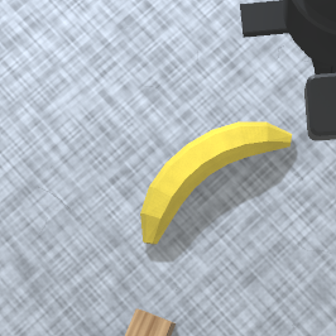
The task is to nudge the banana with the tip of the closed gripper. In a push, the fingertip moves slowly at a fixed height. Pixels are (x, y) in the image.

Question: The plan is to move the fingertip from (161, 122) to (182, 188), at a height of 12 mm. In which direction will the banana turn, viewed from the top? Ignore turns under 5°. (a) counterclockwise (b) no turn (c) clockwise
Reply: a
